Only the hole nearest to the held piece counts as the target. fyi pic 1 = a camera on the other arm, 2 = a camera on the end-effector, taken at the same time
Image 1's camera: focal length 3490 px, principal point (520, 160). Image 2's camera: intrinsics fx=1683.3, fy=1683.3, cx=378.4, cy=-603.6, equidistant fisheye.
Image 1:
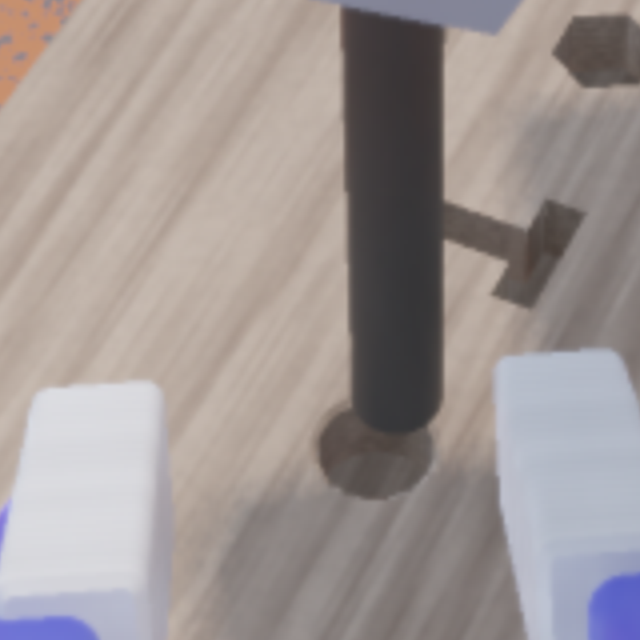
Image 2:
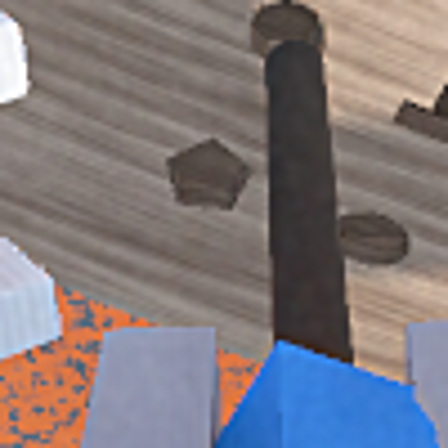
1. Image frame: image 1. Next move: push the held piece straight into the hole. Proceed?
No. Shift the held piece 1.2 mm to the left and 0.7 mm nearer to the camera. Then slide it straight in.

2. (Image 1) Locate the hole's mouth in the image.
(375, 445)

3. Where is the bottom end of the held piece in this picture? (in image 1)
(397, 403)

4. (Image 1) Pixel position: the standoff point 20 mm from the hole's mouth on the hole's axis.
(371, 210)

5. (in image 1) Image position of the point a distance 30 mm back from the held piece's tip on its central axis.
(392, 22)

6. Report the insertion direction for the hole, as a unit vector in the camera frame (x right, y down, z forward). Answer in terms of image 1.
[-0.02, 0.65, 0.76]

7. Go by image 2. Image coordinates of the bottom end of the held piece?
(294, 62)

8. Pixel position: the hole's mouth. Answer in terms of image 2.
(285, 35)

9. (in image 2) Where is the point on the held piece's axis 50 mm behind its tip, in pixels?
(318, 429)

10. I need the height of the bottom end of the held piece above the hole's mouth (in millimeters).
2.9 mm

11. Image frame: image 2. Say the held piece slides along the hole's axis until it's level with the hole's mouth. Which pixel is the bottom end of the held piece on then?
(293, 47)

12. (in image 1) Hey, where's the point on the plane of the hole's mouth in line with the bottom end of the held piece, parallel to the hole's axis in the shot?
(397, 435)

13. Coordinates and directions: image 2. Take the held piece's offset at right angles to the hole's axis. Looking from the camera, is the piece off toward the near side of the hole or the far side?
Far side

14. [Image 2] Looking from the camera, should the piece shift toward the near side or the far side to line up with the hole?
Near side
